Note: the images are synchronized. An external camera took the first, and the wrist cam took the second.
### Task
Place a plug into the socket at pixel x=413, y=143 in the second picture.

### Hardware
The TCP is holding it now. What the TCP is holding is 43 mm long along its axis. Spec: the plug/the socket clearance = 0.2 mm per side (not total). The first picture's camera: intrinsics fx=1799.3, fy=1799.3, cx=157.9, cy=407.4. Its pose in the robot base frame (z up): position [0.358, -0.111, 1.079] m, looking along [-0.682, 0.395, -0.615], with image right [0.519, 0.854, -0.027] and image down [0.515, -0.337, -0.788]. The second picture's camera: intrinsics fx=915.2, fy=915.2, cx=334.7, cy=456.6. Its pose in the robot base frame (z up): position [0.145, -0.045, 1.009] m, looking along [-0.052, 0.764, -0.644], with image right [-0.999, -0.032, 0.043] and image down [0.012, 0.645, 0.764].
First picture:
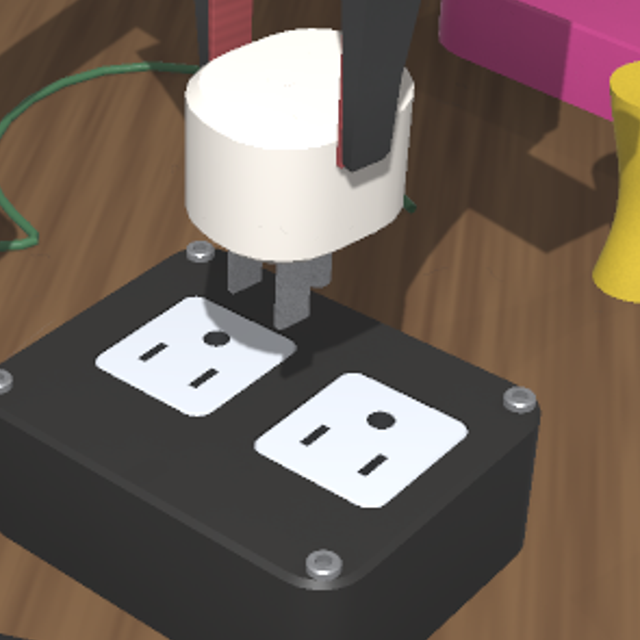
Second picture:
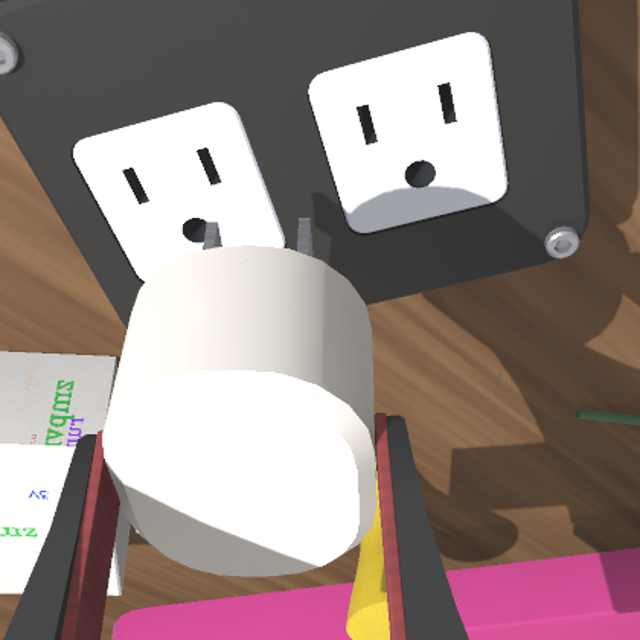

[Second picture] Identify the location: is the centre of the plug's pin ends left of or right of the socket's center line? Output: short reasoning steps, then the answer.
Tip at [265, 266], socket at [413, 143]
Gap along the axis ≈ 25.0 mm
Pushed straight in, it lands at [266, 169]
Its miss has a component of 148.7 px left
Scale that way ≈ 6.22 px/mm
Offset = 148.7 / 6.22 = 23.9 mm
Final answer: Left
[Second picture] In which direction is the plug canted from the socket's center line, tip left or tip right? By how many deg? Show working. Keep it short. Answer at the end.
Tip at [265, 266]
30 mm back along its center line: [250, 417]
If it were straight, that would be at [263, 420]
The difference has a component of 12.2 px left
At about 8.09 px/mm, that's 12.2 / 8.09 = 1.5 mm
Its tail end leans asin(1.5 / 30) = 3° that way, so its tip points right
Final answer: Right, 3°
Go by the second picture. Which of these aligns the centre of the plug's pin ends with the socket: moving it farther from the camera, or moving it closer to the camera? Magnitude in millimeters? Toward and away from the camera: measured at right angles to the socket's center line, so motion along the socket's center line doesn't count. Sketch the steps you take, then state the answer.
The second picture: tip at [265, 266], socket at [413, 143]
The first picture: tip at [290, 293], socket at [196, 352]
Let g be the gap along the axis, d the offset away from the second picture's camera, and s the offset to the right in the second picture
s ≈ -23.9 mm
In the second picture it looks 12.1 mm out along the axis: 0.53 g + 0.84 d + 0.12 s = 12.1
In the first picture it looks 9.9 mm out along the axis: 0.81 g + 0.36 d + 0.47 s = 9.9
Solving: g = 25.3 mm, d = 1.9 mm
Final answer: Closer, 1.9 mm
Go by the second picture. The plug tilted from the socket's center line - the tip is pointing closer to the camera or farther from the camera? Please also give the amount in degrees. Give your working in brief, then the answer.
Tip at [265, 266]
30 mm back along its center line: [250, 417]
If it were straight, that would be at [263, 420]
The difference has a component of 3.4 px closer to the camera
At about 5.57 px/mm, that's 3.4 / 5.57 = 0.6 mm
Its tail end leans asin(0.6 / 30) = 1° that way, so its tip points farther from the camera
Final answer: Farther, 1°
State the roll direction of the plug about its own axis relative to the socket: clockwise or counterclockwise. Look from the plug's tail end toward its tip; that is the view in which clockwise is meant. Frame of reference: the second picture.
Clockwise
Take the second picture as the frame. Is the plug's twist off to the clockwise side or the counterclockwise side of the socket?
clockwise
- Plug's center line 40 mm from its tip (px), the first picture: [299, 92]
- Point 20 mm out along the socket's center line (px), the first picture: [194, 264]
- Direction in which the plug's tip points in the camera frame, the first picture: [0.01, 0.76, 0.66]
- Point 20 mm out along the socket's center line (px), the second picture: [426, 217]
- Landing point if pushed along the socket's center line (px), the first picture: [288, 407]
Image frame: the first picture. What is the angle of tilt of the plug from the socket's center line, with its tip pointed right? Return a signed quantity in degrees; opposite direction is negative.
-1
